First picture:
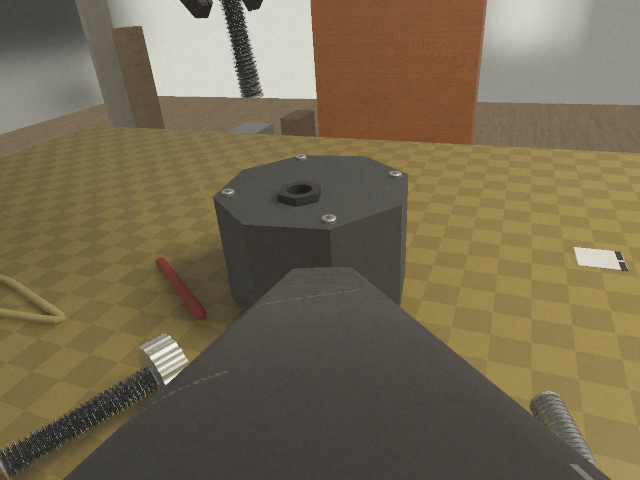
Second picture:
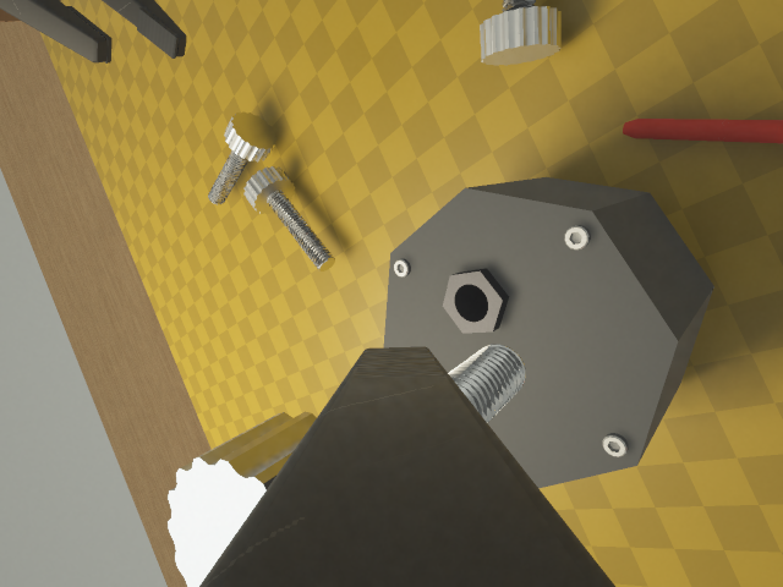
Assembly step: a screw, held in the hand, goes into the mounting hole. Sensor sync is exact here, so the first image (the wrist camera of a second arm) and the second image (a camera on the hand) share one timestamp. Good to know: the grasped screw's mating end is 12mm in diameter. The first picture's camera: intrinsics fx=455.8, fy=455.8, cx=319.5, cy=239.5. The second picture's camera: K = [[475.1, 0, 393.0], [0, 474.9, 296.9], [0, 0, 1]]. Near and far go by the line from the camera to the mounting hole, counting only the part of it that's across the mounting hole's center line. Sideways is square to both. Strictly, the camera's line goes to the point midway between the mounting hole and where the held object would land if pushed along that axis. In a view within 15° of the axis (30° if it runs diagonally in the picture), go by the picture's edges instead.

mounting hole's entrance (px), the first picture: (299, 189)
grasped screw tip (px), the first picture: (252, 97)
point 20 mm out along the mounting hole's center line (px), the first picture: (295, 150)
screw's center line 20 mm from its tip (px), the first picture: (243, 55)
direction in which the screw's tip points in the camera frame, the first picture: [0.16, 0.89, 0.43]
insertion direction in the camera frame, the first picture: [0.06, 0.87, 0.48]
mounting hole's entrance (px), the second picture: (471, 303)
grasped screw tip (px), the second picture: (500, 369)
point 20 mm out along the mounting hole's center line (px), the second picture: (435, 320)
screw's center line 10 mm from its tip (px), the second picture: (482, 385)
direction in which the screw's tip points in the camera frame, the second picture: [0.56, -0.21, 0.80]
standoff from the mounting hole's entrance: 41 mm
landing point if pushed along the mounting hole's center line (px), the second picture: (568, 318)
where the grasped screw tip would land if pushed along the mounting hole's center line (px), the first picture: (262, 174)
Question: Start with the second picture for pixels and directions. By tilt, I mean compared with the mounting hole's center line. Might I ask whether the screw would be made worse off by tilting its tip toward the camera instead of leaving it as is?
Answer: No
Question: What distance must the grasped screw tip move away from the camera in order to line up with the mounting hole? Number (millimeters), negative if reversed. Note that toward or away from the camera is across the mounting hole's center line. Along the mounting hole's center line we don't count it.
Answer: 26
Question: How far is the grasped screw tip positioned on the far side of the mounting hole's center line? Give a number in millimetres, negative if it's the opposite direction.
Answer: -26
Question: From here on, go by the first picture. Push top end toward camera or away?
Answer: toward
